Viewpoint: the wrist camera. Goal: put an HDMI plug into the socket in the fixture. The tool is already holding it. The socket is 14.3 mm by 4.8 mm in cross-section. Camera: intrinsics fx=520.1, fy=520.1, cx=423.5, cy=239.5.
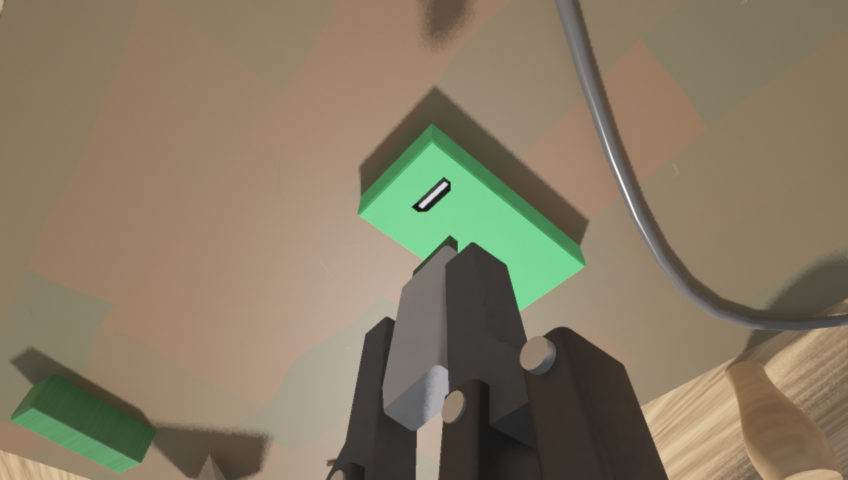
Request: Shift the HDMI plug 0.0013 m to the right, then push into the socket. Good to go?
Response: Not yet. That move goes the wrong way. Tilt the HDMI plug's back end 2.9° to the right and 10.8° further from the camera, pivoting on its tip. Move the HDMI plug 0.0013 m to the left. Then guide it straight in.
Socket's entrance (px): [433, 196]
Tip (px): [438, 257]
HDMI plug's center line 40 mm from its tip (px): [428, 365]
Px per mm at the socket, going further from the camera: 2.9
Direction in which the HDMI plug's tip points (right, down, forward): [0.07, -0.46, 0.88]
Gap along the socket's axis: 0.0272 m
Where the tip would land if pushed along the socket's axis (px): [437, 197]
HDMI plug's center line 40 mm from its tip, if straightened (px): [439, 393]
